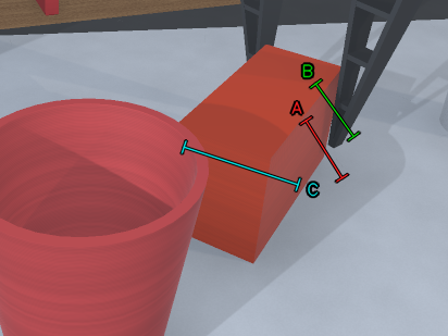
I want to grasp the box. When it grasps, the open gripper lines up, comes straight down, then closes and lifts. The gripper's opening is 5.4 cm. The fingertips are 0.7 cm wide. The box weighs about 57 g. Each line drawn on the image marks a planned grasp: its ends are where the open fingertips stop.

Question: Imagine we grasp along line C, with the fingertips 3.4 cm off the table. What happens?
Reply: It's held firmly, and lifts cleanly.
